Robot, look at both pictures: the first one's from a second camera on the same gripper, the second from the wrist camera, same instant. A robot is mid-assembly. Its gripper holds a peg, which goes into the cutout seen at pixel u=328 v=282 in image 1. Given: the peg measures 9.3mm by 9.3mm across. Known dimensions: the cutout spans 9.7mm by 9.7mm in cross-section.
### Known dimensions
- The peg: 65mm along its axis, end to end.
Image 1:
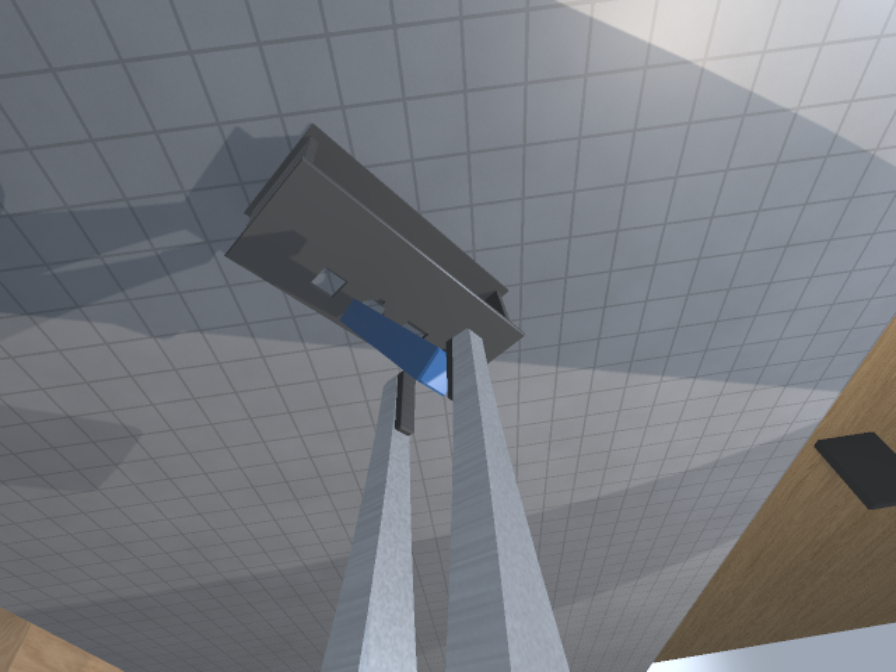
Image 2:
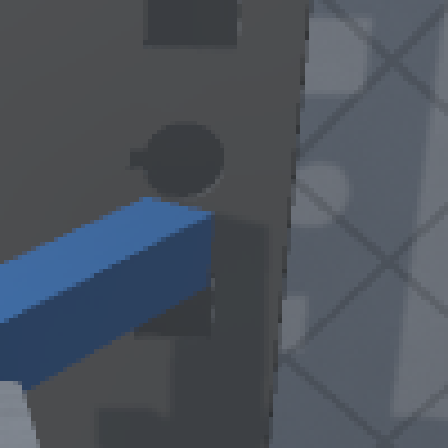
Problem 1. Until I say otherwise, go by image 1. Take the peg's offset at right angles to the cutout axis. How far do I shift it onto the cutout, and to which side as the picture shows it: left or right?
10.5 mm to the left

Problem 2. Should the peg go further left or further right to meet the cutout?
left

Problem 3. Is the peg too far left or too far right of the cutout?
right

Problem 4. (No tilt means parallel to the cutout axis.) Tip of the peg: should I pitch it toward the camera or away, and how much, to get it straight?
Toward, 26.8°

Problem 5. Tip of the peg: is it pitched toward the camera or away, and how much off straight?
Away, 26.8°

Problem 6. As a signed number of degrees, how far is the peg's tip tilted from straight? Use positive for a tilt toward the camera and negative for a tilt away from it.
-26.8°

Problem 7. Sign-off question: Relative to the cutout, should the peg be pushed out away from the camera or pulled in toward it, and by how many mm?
In toward the camera, 6.8 mm

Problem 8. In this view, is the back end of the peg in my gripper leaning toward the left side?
No
